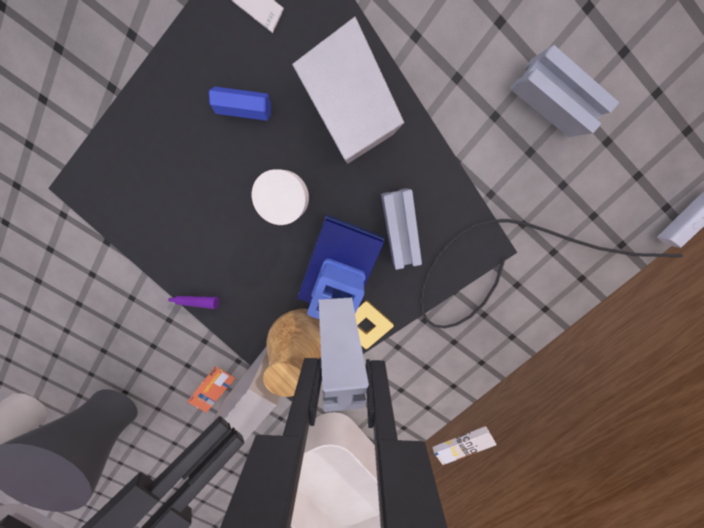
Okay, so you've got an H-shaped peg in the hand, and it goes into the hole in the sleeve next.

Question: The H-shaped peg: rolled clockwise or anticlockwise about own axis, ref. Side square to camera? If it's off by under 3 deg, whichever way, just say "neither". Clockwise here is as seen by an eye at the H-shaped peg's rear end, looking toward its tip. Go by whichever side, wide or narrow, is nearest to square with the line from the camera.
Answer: Clockwise

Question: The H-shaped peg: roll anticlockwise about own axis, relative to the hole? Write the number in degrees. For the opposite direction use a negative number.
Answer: +20

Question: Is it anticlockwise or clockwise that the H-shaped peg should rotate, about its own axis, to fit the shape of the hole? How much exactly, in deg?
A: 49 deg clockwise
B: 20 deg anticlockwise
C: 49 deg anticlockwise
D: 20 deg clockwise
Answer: D

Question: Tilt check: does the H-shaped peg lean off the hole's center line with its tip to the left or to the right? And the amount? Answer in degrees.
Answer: 11 deg left

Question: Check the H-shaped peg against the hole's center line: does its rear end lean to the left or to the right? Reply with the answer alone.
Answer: Right

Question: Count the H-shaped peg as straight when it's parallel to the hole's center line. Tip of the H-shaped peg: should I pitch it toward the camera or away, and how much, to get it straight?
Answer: Away, 16°

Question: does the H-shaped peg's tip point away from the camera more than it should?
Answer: no

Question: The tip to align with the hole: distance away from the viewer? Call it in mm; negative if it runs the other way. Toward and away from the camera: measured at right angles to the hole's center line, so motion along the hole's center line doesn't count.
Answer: +3.1

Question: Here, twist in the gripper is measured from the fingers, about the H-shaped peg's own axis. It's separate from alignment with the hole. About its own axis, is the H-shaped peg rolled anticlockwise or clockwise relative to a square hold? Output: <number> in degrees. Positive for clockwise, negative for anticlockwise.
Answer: +1
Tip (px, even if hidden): (335, 309)
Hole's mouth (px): (335, 303)
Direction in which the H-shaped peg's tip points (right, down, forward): [-0.12, -0.60, 0.79]
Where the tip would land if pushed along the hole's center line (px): (336, 300)
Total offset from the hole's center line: 3.1 mm
